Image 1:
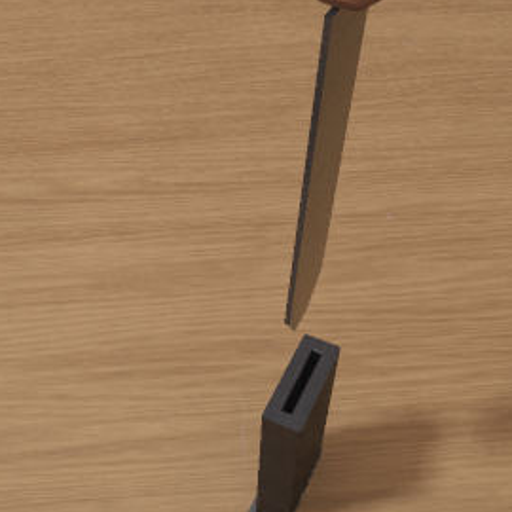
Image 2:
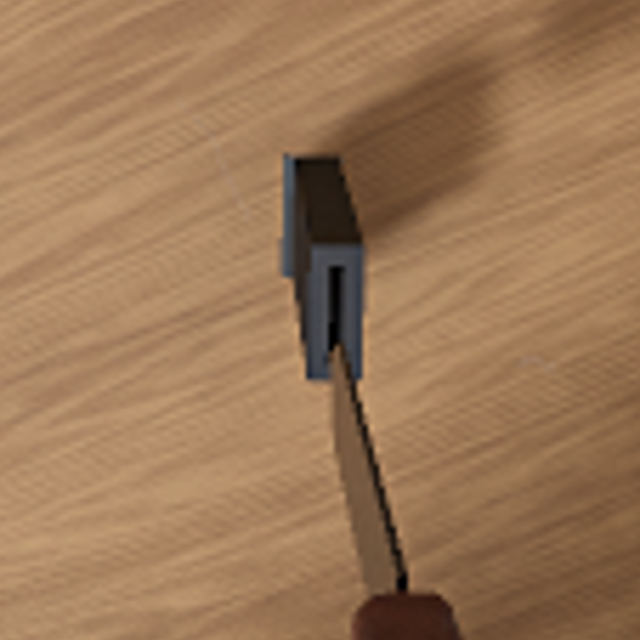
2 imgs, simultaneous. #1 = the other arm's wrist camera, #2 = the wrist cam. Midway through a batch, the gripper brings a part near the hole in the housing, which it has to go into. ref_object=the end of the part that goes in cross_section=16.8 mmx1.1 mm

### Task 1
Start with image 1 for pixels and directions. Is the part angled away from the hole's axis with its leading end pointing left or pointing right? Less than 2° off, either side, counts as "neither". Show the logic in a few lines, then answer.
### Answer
Leading end at (299, 319)
50 mm back along its center line: (332, 112)
If it were straight, that would be at (324, 112)
The difference has a component of 8.0 px right
At about 6.68 px/mm, that's 8.0 / 6.68 = 1.2 mm
Its back end leans asin(1.2 / 50) = 1° that way, so its leading end points left
Final answer: neither
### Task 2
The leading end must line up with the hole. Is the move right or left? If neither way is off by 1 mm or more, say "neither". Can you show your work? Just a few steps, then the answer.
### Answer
Leading end at (299, 319), hole at (302, 380)
Gap along the axis ≈ 20.8 mm
Pushed straight in, it lands at (293, 377)
Its miss has a component of 9.9 px left
Scale that way ≈ 4.48 px/mm
Offset = 9.9 / 4.48 = 2.2 mm
Final answer: Right
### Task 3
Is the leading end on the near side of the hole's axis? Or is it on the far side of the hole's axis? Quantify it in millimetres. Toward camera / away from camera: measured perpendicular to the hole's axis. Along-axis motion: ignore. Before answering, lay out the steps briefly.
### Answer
Image 1: leading end at (299, 319), hole at (302, 380)
Image 2: leading end at (333, 371), hole at (336, 316)
Let g be the gap along the axis, d the offset away from image 1's camera, and s the offset to the right in image 1
s ≈ -2.2 mm
In image 1 it looks 12.0 mm out along the axis: 0.56 g + 0.83 d + 0.01 s = 12.0
In image 2 it looks 8.1 mm out along the axis: 0.41 g - 0.91 d - 0.06 s = 8.1
Solving: g = 20.7 mm, d = 0.5 mm
Final answer: 0.5 mm to the far side
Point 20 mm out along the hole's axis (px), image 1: (310, 325)
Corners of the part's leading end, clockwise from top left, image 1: (304, 308), (307, 309), (294, 331), (292, 330)
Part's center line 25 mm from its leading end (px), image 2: (351, 448)
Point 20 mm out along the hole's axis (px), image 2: (347, 368)
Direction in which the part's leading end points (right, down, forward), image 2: [-0.07, -0.32, 0.95]
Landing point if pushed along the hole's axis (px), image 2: (322, 317)
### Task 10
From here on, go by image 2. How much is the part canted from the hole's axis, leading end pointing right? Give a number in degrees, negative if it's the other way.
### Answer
-1
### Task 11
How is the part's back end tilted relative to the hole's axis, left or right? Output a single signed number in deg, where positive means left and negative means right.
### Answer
-1
